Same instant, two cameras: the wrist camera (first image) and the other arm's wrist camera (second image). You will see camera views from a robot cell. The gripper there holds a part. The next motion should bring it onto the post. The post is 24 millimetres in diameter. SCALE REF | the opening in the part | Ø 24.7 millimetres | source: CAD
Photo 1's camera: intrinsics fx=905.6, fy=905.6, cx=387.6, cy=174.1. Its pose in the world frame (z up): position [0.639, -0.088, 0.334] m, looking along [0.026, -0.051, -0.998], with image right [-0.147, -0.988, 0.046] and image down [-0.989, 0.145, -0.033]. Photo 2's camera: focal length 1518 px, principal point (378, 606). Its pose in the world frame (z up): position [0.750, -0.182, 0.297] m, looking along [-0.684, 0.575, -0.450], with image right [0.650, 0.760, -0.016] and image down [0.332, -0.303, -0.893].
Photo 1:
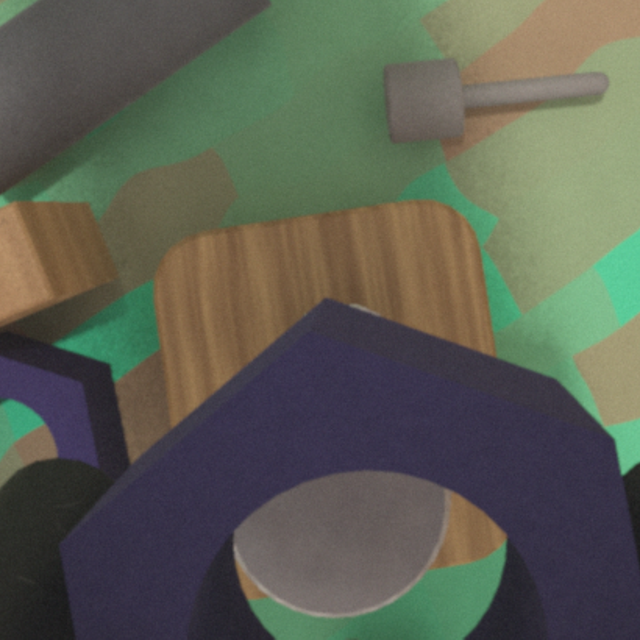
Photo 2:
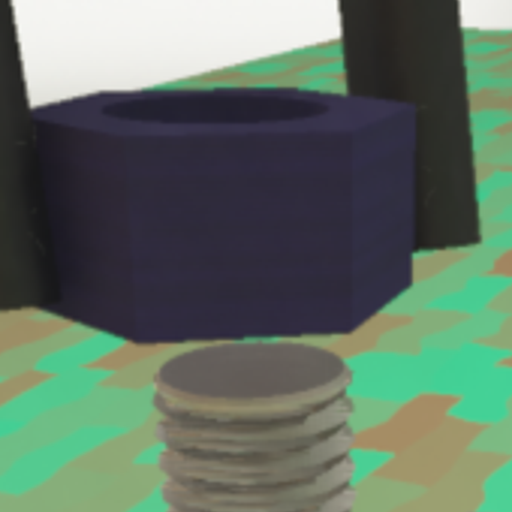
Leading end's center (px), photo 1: (370, 538)
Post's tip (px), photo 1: (337, 503)
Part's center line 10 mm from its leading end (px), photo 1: (369, 586)
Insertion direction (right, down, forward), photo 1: [-0.05, 0.03, 1.00]
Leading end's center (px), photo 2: (222, 296)
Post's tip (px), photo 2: (252, 368)
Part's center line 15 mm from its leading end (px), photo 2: (217, 160)
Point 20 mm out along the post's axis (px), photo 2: (242, 194)
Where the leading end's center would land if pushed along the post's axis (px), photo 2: (227, 372)
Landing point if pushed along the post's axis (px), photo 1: (367, 505)
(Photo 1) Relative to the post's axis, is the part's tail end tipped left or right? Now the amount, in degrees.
Left, 2°
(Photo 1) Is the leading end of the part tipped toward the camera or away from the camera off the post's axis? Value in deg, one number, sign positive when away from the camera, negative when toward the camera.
-1
